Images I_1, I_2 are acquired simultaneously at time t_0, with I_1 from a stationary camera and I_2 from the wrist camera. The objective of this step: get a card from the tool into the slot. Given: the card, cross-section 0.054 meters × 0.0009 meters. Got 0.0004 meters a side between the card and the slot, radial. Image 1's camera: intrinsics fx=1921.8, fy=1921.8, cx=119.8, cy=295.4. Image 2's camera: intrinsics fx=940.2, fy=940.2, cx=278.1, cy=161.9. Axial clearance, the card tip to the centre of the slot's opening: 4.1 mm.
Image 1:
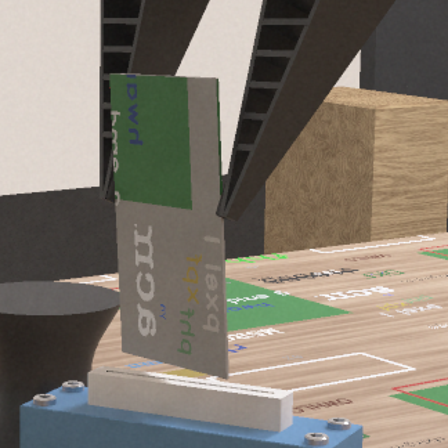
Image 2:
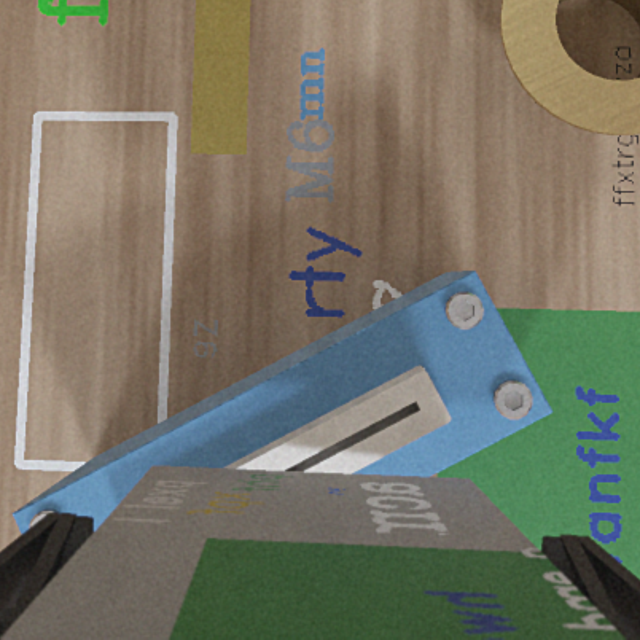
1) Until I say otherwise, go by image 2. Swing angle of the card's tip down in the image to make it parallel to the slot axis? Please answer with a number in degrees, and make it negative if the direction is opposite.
-1
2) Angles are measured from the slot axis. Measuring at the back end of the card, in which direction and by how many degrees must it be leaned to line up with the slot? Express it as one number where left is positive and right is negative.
+3°
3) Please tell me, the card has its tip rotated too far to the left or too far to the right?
Too far to the left.
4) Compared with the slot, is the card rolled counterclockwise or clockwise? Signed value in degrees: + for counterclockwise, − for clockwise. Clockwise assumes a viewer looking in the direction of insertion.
-30
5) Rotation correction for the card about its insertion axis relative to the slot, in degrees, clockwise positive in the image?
-30
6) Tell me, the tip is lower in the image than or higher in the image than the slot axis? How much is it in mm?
1.6 mm higher
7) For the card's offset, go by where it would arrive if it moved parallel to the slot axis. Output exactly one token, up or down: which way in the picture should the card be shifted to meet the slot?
down
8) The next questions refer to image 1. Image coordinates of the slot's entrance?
[188, 381]
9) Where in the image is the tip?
[173, 365]
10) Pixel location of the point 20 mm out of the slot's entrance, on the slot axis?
[190, 315]
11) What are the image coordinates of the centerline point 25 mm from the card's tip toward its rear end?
[170, 282]
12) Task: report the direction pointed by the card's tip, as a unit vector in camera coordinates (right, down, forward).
[0.04, 0.98, 0.17]
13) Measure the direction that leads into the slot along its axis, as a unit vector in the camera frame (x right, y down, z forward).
[-0.01, 0.98, 0.21]
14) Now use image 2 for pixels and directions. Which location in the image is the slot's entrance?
[279, 478]
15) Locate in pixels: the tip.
[310, 474]
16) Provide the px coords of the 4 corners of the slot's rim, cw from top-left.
[142, 544], [412, 402], [417, 411], [147, 553]
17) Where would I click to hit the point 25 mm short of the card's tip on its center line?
[312, 505]
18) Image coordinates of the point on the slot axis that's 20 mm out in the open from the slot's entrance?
[269, 505]
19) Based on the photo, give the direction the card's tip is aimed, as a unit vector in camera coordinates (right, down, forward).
[0.02, 0.15, 0.99]
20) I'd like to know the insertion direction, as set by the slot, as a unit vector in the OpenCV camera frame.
[0.08, 0.12, 0.99]
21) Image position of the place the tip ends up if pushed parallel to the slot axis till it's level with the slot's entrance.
[311, 469]
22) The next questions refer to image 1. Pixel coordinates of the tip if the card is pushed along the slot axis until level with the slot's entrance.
[173, 378]
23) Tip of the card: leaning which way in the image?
Right
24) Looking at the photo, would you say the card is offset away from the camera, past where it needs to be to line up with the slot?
Yes
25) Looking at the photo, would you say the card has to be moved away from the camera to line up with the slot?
No
